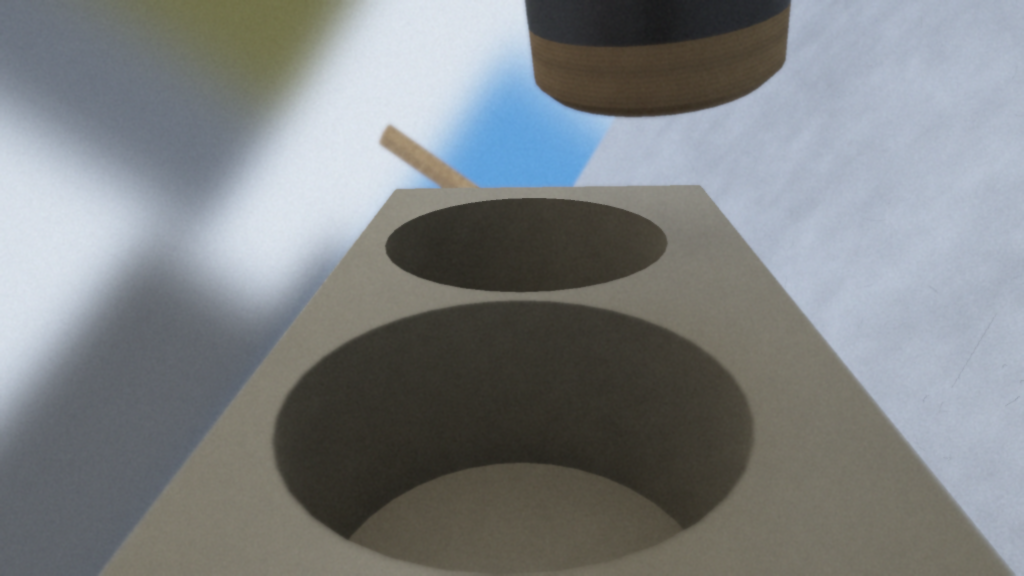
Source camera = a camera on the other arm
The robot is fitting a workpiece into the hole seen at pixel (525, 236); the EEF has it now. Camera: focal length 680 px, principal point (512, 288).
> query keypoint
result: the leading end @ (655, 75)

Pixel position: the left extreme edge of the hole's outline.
(390, 234)
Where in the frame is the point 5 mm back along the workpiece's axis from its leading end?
(654, 41)
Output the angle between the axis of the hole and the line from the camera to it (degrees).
71°
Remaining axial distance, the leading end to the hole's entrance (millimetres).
24 mm
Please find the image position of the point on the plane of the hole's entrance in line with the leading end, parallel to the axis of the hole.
(646, 230)
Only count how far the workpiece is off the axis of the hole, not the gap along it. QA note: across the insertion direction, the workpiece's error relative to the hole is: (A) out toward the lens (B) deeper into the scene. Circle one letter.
B
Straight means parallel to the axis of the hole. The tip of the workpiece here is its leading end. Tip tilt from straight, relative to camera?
12° away from the camera.
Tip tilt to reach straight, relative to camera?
12° toward the camera.
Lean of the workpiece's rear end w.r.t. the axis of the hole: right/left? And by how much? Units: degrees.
Left, 5°
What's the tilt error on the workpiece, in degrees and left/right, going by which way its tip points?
5° right
